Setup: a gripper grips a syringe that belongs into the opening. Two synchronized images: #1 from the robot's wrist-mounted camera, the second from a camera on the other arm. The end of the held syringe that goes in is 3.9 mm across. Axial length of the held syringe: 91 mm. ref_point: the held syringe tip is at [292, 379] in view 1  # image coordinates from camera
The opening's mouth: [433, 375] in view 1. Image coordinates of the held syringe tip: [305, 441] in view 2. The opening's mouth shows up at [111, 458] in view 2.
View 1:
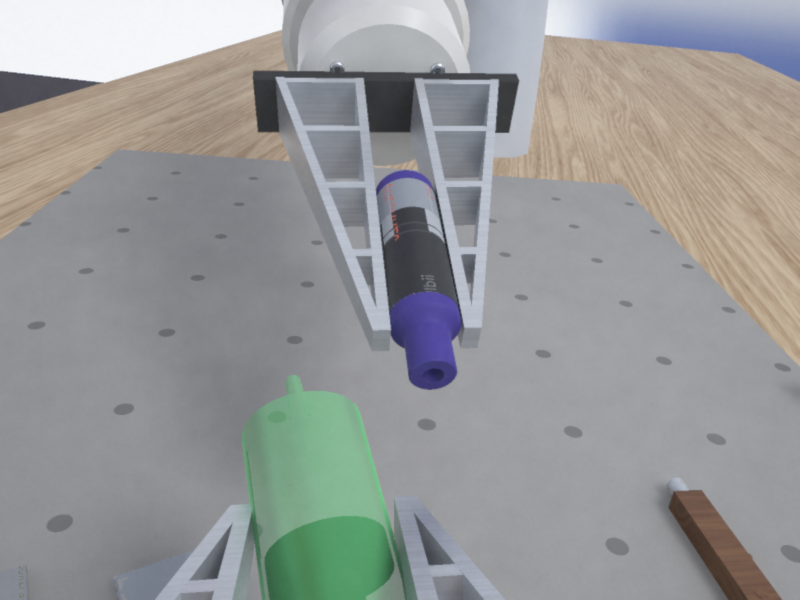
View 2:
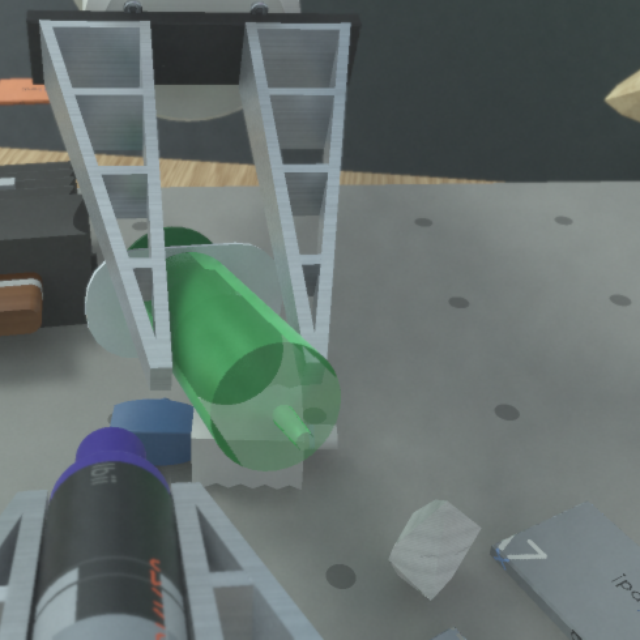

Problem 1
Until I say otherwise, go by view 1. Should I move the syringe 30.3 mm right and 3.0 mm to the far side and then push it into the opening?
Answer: No. Tilt the syringe's back end 10° left, pivoting on its tip. Then make that move, and guide it straight in.
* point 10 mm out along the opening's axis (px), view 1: [439, 413]
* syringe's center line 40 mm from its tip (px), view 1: [327, 556]
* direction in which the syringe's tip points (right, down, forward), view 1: [-0.26, -0.68, 0.68]
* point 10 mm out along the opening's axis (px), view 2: [111, 429]
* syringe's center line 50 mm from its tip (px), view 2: [216, 335]
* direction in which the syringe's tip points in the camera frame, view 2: [0.28, 0.24, -0.93]
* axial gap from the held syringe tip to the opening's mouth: 0.7 mm
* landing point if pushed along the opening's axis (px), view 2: [306, 443]
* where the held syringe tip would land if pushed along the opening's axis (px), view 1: [292, 377]
